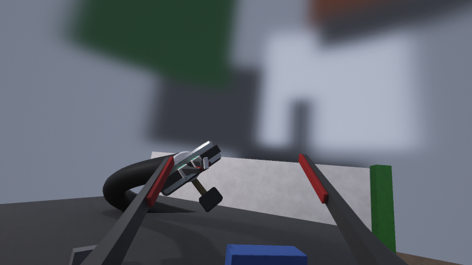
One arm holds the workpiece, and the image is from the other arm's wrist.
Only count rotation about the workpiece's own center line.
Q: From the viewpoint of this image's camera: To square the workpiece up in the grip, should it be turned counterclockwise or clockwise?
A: counterclockwise

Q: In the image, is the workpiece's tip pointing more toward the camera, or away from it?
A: toward
